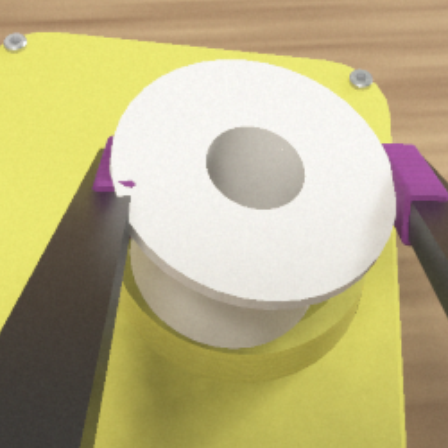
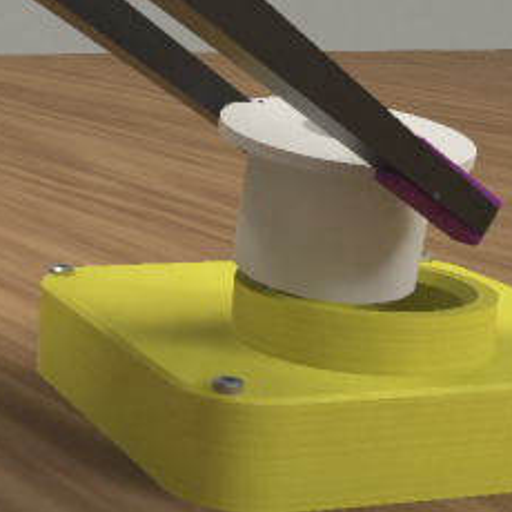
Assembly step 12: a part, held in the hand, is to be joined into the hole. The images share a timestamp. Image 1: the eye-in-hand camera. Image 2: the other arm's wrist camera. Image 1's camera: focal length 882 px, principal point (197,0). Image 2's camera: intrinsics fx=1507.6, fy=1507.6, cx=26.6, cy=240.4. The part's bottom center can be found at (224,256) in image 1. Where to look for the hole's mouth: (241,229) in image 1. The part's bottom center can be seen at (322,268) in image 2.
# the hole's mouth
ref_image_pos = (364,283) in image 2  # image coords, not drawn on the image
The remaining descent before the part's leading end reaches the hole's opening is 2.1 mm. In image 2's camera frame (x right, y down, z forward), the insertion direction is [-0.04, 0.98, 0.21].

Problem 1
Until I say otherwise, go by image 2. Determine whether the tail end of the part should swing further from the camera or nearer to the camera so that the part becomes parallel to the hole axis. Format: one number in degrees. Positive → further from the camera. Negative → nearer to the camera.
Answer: 6

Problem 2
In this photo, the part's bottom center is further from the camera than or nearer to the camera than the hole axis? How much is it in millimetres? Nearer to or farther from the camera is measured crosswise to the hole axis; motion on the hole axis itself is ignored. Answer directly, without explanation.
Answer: Nearer, 1 mm

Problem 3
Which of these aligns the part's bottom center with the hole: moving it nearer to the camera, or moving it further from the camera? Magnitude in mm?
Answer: Further, 1 mm

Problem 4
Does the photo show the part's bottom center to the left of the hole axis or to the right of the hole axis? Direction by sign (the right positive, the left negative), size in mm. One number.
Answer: -6
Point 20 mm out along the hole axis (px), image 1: (249,146)
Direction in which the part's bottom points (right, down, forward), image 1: [-0.16, 0.72, 0.67]
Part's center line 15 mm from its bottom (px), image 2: (339,174)
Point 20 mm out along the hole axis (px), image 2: (376,153)
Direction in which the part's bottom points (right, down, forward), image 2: [-0.10, 0.94, 0.33]
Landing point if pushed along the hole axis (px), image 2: (321,282)
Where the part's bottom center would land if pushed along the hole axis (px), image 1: (224,263)

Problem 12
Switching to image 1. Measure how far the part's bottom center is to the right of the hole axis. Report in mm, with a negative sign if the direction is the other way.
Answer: -2
